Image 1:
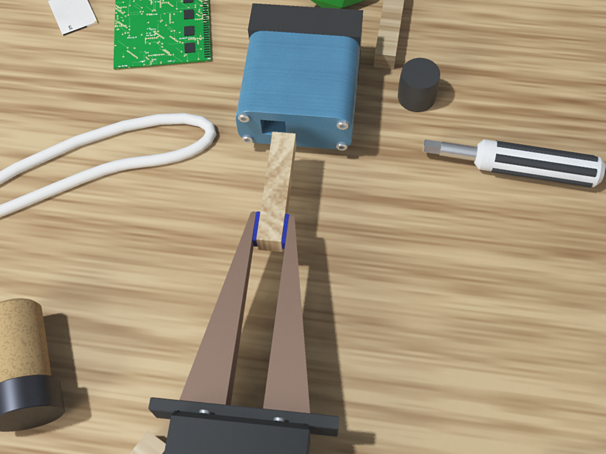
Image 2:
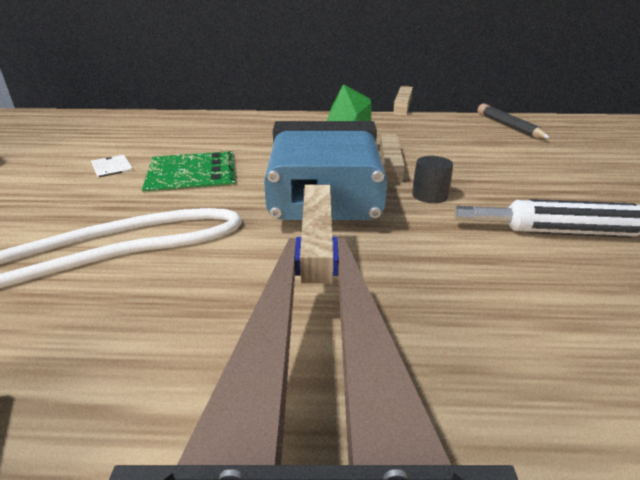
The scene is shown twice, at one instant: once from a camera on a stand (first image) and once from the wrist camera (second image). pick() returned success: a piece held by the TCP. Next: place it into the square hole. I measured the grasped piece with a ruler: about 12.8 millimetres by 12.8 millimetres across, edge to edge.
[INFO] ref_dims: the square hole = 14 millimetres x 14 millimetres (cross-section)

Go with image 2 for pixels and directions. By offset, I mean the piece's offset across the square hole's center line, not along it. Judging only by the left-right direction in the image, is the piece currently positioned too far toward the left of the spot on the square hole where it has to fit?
No
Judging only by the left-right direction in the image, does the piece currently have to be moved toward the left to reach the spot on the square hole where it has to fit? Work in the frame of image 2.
Yes
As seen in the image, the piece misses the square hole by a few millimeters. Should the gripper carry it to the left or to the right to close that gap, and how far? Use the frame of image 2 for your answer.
To the left, 7.1 mm
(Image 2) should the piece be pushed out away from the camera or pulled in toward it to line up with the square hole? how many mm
pushed out away from the camera, 1.3 mm
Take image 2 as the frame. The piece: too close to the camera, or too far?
Too close
